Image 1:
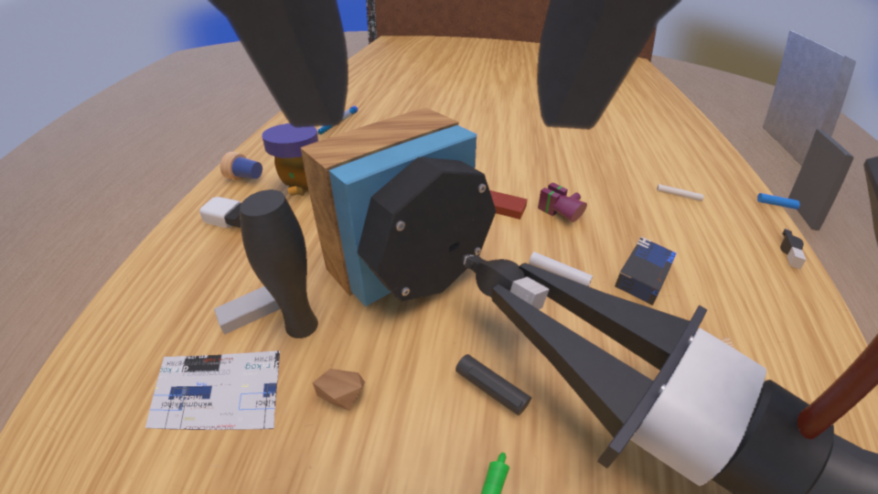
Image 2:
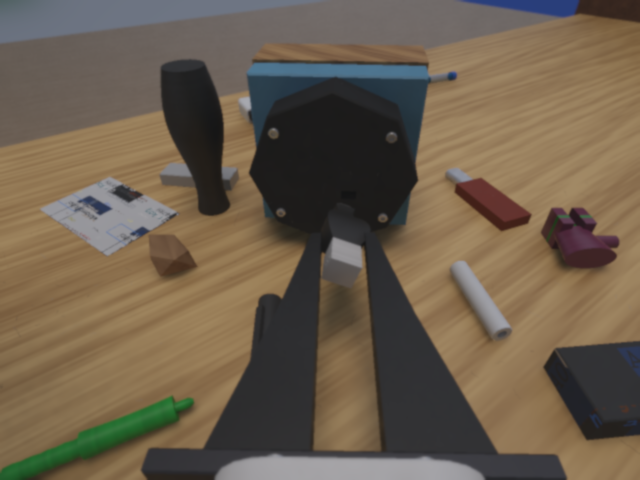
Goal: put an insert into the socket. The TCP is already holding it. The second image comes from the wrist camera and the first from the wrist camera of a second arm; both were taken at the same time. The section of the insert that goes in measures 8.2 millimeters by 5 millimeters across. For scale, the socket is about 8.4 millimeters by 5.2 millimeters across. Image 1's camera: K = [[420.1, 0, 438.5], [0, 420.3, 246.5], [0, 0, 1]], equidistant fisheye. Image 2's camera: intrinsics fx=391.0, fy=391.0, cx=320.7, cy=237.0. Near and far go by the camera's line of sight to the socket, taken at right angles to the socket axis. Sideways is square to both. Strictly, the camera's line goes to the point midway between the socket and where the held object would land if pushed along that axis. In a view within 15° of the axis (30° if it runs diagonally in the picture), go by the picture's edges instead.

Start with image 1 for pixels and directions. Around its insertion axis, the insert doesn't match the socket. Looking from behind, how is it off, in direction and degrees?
Clockwise by 20°

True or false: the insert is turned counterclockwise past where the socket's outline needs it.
False

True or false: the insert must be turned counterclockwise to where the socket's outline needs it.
True

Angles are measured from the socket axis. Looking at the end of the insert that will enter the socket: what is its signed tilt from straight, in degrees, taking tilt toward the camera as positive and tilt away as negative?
-3°

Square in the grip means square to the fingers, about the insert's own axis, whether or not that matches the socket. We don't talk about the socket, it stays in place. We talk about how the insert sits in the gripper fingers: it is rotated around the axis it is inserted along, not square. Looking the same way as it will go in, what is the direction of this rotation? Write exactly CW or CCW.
CW

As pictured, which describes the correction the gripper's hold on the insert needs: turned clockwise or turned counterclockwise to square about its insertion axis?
It needs to be turned counterclockwise.

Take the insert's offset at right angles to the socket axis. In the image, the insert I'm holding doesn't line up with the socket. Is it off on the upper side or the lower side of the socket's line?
lower

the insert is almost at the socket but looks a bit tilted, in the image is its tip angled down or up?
its tip is angled down.

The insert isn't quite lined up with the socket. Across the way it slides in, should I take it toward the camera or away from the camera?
away

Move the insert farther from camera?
Yes
